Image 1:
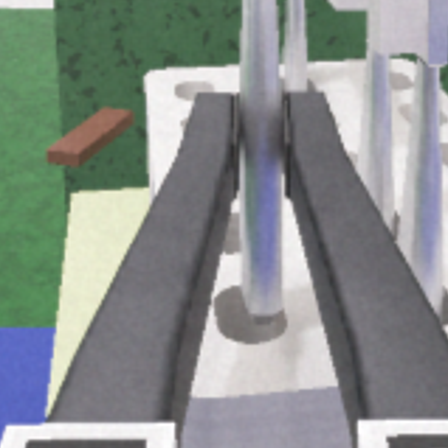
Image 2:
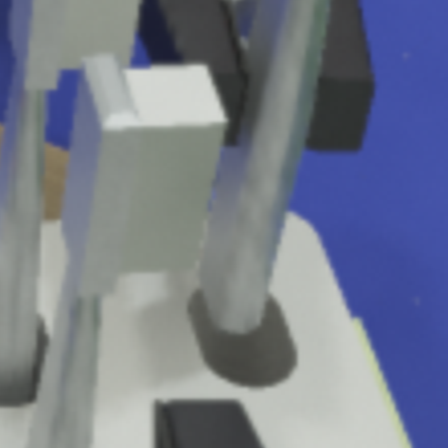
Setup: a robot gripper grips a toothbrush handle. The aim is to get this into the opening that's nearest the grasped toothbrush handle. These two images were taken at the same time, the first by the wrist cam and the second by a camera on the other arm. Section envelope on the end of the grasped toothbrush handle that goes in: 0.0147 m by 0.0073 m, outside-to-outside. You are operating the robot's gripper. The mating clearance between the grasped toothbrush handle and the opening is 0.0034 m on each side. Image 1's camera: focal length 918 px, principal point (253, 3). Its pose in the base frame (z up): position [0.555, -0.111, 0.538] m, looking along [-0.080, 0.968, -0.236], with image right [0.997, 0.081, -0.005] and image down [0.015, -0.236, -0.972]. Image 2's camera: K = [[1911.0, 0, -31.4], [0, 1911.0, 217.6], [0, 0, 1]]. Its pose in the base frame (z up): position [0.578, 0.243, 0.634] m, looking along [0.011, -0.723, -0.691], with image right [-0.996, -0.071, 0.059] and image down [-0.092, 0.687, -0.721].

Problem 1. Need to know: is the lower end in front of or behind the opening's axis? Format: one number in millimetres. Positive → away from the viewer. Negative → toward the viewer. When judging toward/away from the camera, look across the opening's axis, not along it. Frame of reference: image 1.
-2.2
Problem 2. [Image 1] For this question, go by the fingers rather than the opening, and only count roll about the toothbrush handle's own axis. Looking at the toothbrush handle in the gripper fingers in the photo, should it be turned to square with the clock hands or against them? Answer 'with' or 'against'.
with
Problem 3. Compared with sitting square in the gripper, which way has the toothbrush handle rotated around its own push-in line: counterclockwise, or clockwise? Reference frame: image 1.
It has rotated counterclockwise, by 8 degrees.
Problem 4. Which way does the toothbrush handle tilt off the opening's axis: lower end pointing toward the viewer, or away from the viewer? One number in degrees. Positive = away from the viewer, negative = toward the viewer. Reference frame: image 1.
0
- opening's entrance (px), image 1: (249, 312)
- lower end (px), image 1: (261, 312)
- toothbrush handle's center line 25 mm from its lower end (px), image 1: (260, 197)
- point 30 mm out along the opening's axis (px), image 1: (248, 174)
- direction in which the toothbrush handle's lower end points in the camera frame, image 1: [0.01, 0.97, 0.23]
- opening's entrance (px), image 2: (242, 332)
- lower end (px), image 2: (225, 314)
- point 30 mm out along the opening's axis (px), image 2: (277, 178)
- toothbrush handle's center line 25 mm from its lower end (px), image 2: (253, 187)
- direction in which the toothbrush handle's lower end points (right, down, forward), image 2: [-0.06, 0.72, 0.69]
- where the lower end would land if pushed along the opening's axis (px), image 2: (223, 320)
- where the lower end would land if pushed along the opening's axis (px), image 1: (261, 318)
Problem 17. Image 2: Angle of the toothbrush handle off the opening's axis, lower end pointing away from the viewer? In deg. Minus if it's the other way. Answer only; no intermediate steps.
0
